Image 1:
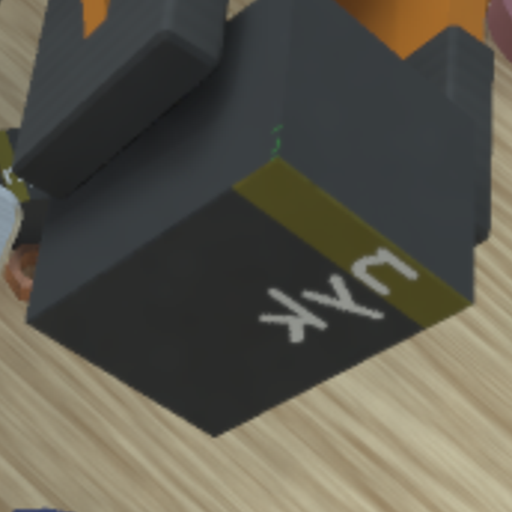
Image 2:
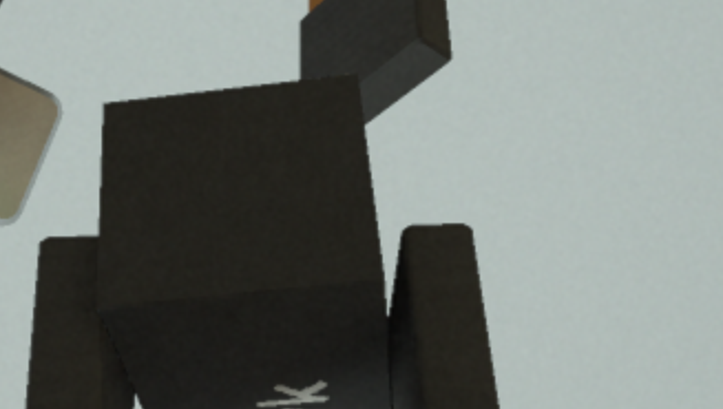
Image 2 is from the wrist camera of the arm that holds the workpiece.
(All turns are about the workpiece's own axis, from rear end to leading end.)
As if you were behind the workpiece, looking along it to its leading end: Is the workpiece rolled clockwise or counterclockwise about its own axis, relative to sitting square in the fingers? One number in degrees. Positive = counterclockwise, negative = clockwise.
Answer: 5
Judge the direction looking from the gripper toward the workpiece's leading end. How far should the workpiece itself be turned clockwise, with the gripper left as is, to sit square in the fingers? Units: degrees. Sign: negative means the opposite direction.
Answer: 5
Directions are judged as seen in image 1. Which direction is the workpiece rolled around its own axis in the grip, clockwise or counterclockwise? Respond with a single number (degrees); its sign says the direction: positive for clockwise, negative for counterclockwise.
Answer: 5
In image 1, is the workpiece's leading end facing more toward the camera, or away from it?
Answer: Toward
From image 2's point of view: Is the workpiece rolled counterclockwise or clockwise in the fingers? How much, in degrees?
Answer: Counterclockwise, 5°
